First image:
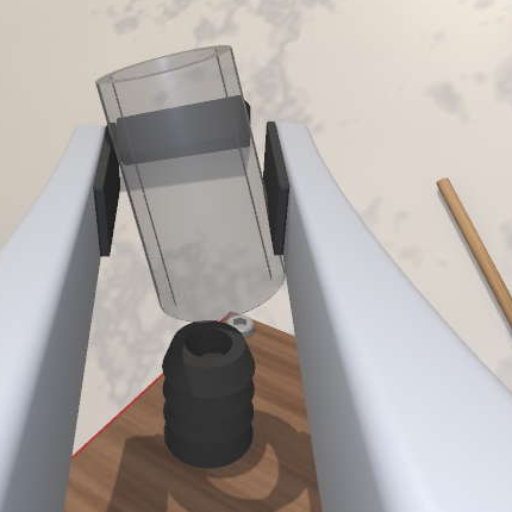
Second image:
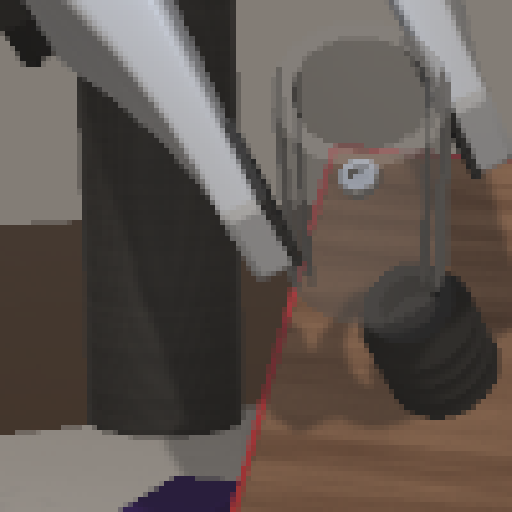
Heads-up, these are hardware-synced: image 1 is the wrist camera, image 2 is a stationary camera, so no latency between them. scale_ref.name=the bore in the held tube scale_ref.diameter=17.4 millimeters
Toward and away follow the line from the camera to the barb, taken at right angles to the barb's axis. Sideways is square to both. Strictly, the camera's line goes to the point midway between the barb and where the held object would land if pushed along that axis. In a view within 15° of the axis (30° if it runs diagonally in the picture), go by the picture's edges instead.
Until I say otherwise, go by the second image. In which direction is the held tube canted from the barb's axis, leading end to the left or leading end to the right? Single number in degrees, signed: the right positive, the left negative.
-13.8

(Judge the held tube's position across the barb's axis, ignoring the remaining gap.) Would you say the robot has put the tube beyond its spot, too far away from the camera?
Yes

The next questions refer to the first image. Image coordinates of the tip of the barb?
(208, 342)

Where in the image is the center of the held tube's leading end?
(222, 285)

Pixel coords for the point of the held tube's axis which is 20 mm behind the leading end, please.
(193, 177)

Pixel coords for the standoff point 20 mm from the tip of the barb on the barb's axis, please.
(209, 243)

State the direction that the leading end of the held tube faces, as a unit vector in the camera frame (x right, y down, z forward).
[0.24, 0.95, 0.22]

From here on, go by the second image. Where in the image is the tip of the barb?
(408, 302)

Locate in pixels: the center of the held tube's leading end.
(366, 257)

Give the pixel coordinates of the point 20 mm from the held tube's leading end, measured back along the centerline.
(364, 178)

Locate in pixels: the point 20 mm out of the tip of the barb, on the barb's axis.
(370, 230)

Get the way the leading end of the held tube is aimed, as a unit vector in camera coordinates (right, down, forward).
[-0.14, 0.46, 0.87]

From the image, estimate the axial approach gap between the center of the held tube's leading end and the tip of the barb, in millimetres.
12.6

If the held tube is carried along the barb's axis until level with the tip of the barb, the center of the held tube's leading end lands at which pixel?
(391, 302)

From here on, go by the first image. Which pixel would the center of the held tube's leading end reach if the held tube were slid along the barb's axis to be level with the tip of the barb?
(221, 347)

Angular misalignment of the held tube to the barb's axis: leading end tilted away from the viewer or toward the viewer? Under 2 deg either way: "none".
toward

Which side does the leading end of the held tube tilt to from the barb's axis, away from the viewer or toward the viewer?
toward

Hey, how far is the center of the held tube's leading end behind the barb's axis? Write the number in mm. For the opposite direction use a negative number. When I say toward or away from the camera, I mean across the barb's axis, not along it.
-1.3
